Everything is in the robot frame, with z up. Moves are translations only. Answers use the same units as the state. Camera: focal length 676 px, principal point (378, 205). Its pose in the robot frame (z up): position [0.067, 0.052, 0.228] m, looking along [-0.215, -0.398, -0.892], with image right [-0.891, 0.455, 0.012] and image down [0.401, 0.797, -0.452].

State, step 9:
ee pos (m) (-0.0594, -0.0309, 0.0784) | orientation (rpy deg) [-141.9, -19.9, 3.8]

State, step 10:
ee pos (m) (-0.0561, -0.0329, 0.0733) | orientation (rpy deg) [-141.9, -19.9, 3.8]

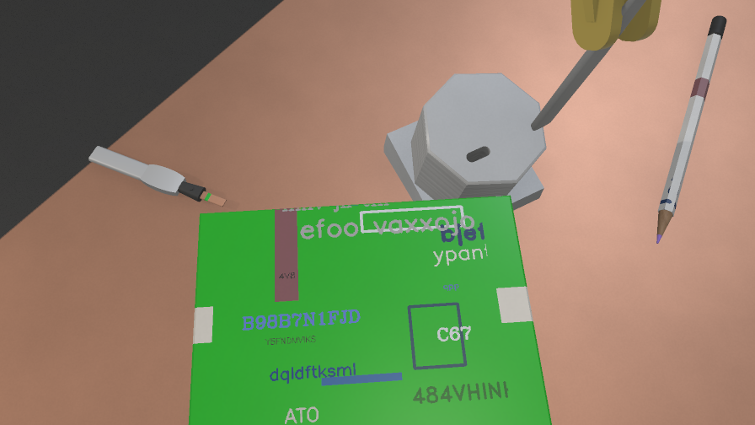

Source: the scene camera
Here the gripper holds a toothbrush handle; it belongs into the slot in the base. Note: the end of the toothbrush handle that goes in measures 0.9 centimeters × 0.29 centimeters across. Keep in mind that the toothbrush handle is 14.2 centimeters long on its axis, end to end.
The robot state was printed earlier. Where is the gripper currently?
(-0.0561, -0.0329, 0.0733)
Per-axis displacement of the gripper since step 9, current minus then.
(0.0033, -0.0020, -0.0051)
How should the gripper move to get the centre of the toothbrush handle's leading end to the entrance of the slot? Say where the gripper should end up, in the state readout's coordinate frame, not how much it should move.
(-0.0298, -0.0339, 0.0708)
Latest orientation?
[-141.9, -19.9, 3.8]
